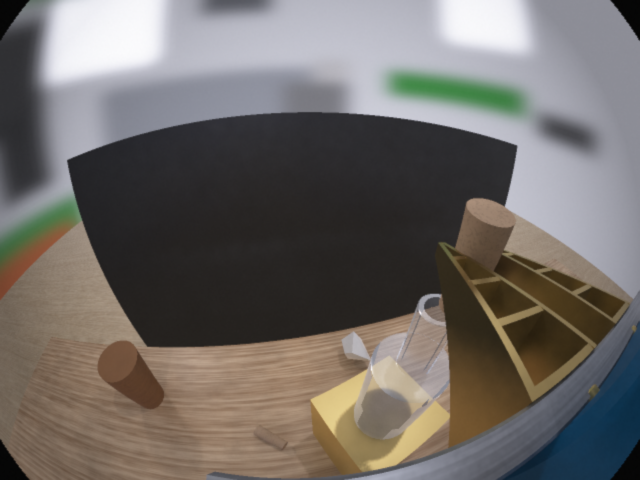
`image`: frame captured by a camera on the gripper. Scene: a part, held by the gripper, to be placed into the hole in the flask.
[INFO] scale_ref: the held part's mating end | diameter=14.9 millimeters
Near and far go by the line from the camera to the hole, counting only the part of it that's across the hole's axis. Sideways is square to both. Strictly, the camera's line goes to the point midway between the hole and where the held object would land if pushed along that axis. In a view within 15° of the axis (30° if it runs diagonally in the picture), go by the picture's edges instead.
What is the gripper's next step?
Swing the part's back end 10° further from the camera, pivoting on its bottom. Move the part 5 mm to the left and 7 mm further from the camera. Then push it straight in.
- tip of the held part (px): (454, 304)
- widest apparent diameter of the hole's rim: 34 px
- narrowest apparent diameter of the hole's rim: 23 px
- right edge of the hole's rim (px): (455, 315)
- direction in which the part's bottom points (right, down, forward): [0.09, 0.80, 0.60]
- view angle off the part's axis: 43°
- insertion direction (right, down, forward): [-0.01, 0.88, 0.48]
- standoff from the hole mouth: 10 mm
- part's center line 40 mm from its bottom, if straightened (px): (489, 206)
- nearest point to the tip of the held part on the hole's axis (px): (447, 291)
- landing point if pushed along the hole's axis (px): (445, 322)
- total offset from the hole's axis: 8 mm
